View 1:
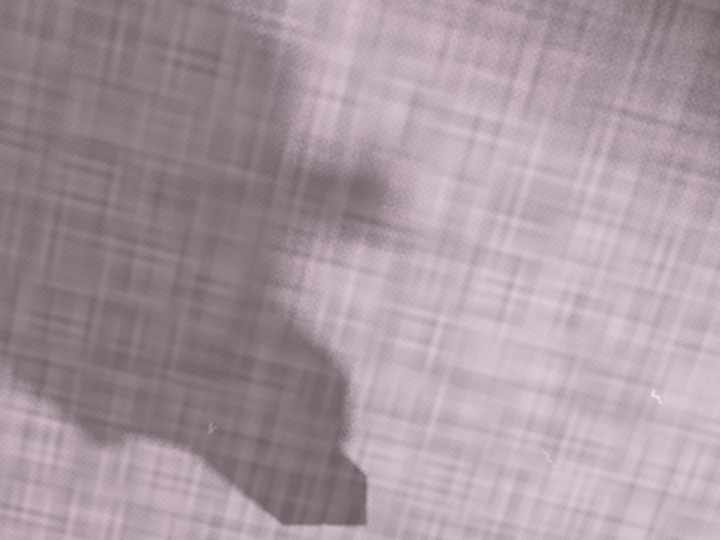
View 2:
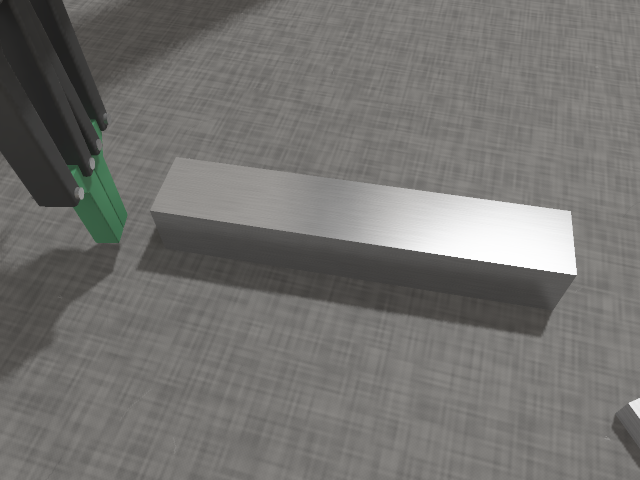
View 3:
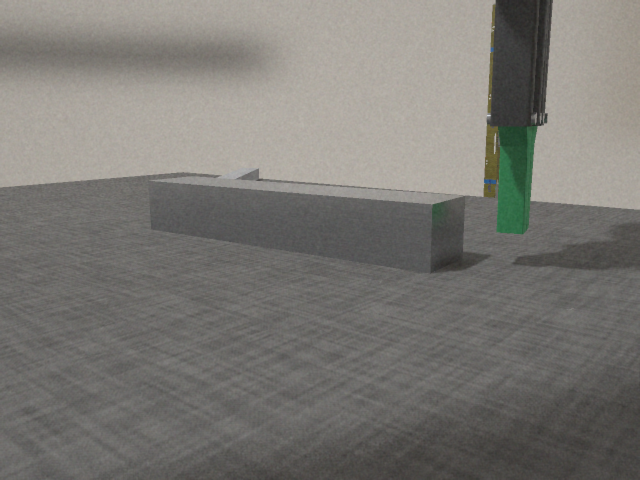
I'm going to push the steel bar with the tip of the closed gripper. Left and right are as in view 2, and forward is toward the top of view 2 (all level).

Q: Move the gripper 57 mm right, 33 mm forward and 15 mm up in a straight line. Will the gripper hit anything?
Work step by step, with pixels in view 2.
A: Path of the gripper's tip: [111, 228] to [239, 151]
Height above the table: 15 mm to 30 mm
After 21 mm, a finger hits the steel bar at [153, 205].
Answer: Yes.
